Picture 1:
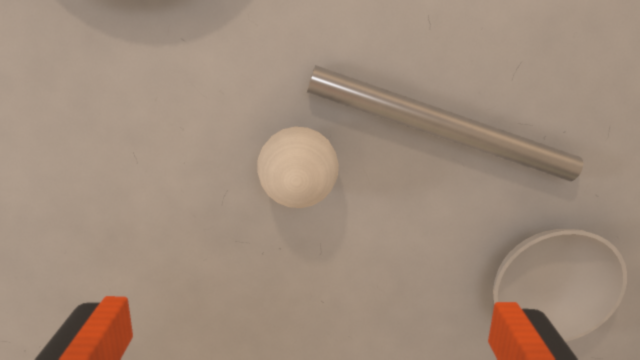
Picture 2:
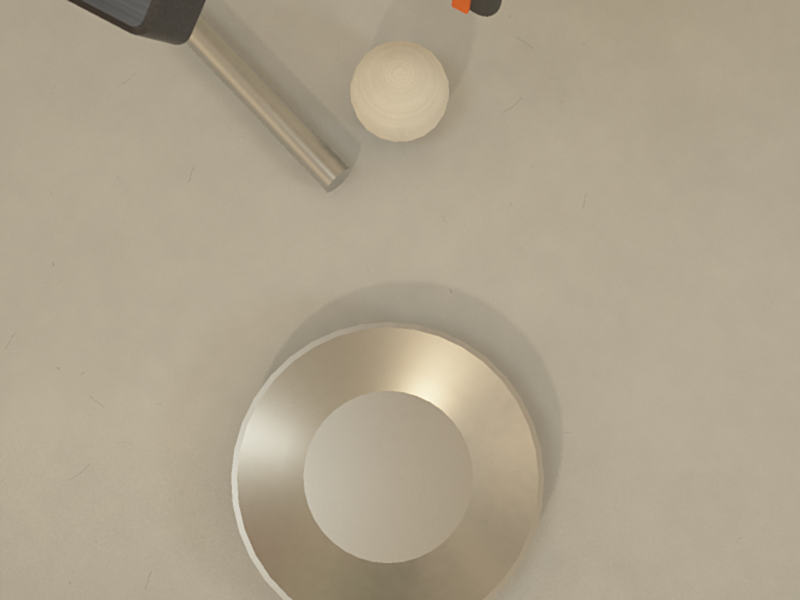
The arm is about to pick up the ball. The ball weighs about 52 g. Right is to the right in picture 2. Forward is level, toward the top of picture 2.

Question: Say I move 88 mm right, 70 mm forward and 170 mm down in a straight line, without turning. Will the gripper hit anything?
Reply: No.
